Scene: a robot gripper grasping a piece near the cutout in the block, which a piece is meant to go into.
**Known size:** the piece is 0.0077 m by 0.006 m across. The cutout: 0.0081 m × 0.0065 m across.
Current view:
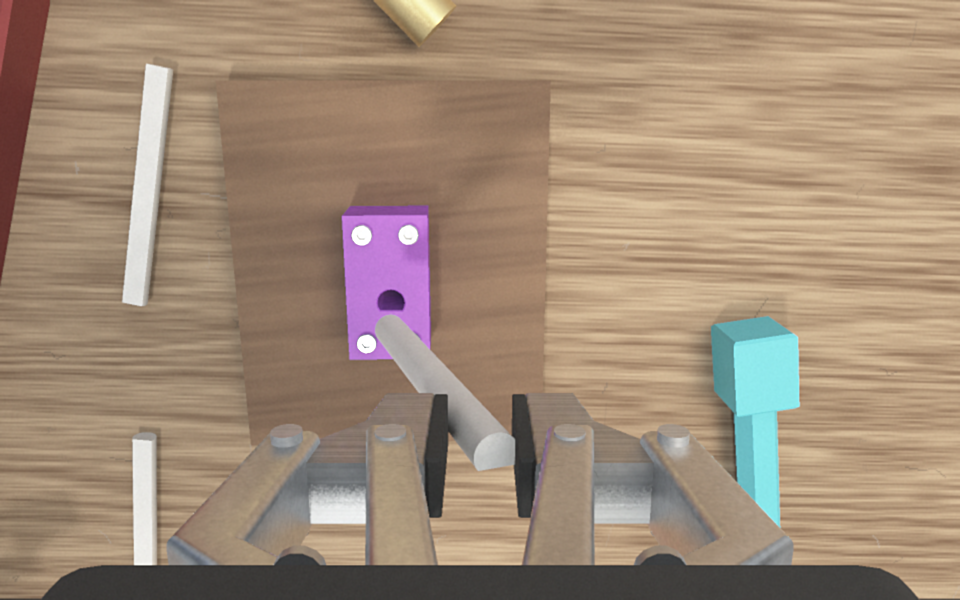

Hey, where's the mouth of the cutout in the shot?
x=391, y=303
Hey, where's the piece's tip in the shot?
x=389, y=329
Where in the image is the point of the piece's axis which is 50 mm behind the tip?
x=447, y=397
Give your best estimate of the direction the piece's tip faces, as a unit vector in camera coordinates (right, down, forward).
[-0.34, -0.23, 0.91]
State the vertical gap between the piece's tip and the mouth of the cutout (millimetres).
31.8 mm
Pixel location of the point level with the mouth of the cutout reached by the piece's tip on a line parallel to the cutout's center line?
x=397, y=295
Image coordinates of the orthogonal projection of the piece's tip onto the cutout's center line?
x=382, y=338
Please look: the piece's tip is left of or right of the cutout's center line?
Right
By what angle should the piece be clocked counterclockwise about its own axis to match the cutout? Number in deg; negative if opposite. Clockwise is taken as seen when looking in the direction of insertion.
0
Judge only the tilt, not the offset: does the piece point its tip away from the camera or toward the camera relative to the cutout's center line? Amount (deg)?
Away, 7 degrees
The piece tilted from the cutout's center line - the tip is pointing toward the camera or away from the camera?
Away
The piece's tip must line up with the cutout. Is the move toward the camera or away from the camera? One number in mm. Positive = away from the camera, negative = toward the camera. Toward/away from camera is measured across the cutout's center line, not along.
2.8
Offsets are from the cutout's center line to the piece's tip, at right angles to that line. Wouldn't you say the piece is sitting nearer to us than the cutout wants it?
Yes
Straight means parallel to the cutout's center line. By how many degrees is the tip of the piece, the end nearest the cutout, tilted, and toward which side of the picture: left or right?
16° to the left
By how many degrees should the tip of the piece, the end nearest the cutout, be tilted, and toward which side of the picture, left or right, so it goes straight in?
16° to the right
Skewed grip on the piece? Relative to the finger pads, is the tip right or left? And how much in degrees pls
Left, 20 degrees
